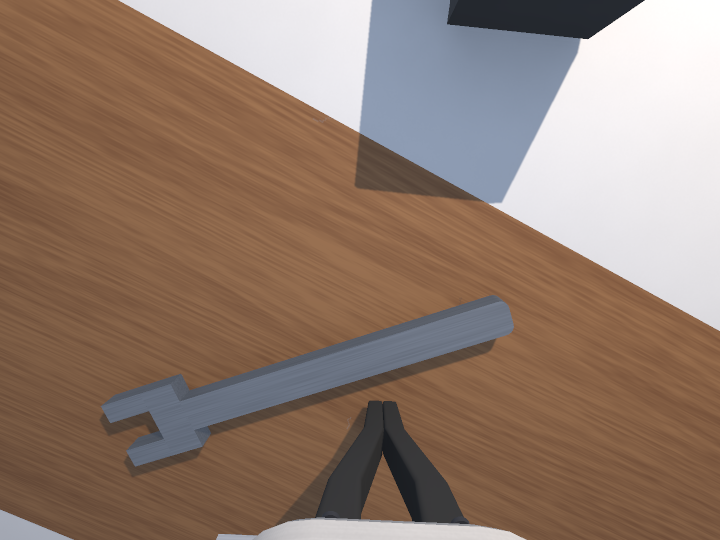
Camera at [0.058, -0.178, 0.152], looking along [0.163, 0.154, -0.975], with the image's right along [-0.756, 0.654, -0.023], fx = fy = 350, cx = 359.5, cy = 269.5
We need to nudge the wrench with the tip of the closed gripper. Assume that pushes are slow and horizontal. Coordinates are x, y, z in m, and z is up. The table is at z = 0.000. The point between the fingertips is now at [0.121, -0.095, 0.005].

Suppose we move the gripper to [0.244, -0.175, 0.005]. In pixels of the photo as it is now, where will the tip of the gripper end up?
[90, 445]

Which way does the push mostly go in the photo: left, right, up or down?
left

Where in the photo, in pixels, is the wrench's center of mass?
[287, 380]

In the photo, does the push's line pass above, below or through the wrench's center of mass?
Below it

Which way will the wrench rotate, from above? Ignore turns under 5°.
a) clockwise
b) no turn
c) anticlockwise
a

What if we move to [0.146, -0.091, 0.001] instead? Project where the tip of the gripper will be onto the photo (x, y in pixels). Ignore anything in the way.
[349, 442]
